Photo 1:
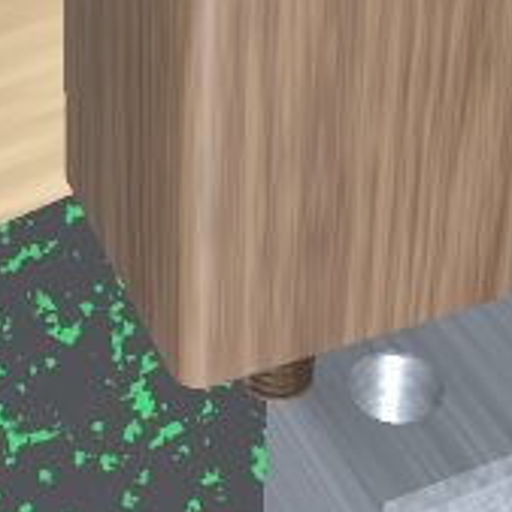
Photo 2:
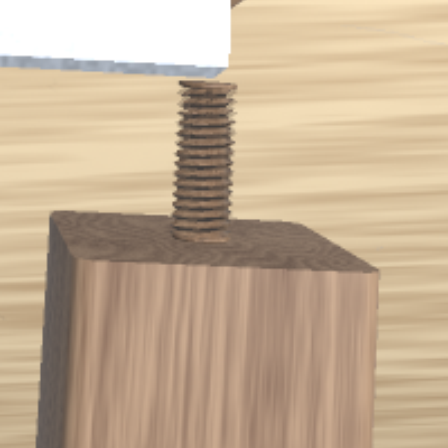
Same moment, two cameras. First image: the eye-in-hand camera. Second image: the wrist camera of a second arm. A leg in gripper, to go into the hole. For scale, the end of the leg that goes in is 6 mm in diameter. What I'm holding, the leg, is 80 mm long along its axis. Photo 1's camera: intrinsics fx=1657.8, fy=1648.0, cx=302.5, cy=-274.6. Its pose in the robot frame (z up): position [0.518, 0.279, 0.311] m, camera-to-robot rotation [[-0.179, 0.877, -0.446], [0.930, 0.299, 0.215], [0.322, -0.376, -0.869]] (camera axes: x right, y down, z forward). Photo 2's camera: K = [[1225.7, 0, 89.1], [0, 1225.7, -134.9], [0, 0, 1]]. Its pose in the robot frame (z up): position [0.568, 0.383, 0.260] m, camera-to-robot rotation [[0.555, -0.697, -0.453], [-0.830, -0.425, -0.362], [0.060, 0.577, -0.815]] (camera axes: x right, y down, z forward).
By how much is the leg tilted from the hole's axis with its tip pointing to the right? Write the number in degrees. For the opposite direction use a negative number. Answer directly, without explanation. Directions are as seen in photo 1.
0
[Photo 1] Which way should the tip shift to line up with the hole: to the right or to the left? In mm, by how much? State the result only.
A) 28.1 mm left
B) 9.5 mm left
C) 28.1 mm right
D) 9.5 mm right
D
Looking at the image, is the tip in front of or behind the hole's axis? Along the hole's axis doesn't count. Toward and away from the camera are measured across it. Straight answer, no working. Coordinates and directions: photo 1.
in front
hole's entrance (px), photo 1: (395, 386)
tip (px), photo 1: (277, 377)
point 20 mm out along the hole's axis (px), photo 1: (409, 180)
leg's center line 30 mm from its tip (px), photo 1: (290, 55)
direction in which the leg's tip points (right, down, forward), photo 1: [-0.04, 0.93, 0.36]
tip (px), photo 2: (208, 82)
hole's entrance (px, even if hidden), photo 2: (125, 70)
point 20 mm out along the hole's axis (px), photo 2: (113, 290)
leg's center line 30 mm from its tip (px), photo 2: (191, 403)
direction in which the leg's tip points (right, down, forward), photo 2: [0.06, -0.99, 0.13]
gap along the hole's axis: 0.9 mm
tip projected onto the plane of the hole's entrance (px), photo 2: (208, 73)
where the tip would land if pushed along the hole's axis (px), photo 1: (277, 386)
